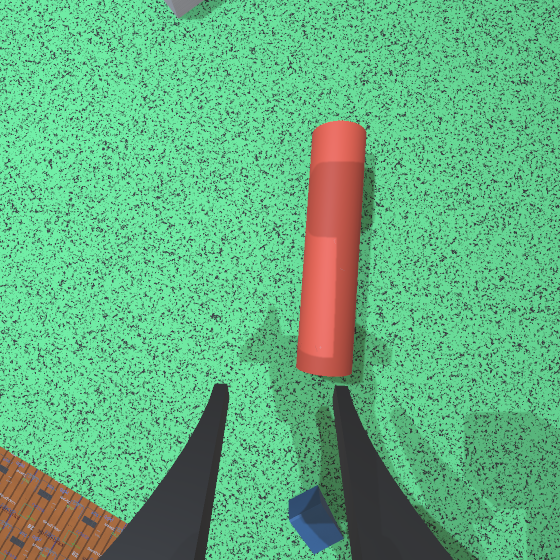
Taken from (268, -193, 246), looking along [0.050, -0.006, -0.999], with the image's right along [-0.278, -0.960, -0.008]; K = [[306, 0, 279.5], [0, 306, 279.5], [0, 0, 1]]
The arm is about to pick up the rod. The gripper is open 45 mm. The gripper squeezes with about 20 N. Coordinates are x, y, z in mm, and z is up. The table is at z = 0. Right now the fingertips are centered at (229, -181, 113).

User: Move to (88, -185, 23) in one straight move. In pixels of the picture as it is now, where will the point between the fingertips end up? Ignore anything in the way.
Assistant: (343, 546)

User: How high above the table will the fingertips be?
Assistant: 23 mm

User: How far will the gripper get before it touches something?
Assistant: All the way

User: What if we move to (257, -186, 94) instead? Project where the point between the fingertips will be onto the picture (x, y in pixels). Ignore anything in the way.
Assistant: (274, 321)

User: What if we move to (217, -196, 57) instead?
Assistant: (309, 373)
